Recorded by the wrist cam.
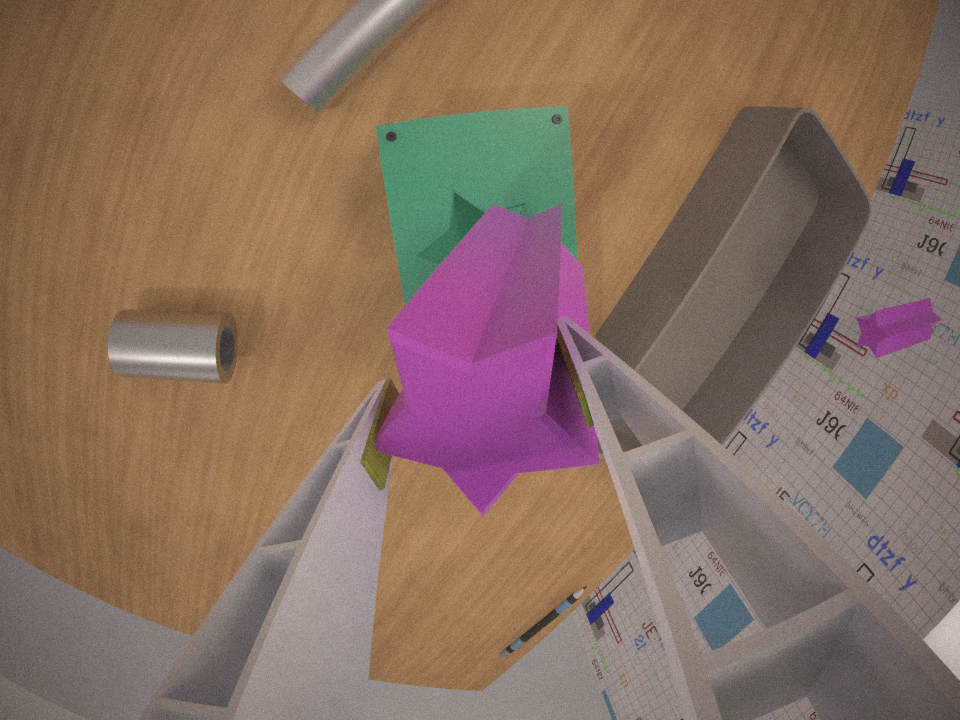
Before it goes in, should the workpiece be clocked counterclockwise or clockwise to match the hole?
clockwise
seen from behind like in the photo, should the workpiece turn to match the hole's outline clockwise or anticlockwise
clockwise
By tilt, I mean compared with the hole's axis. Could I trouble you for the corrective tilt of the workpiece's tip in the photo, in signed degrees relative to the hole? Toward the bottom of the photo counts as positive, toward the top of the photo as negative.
+2°
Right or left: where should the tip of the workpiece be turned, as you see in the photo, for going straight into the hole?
left
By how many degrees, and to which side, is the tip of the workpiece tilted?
20° to the right
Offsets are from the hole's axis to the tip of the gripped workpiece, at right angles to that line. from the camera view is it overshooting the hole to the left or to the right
to the right
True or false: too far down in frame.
False
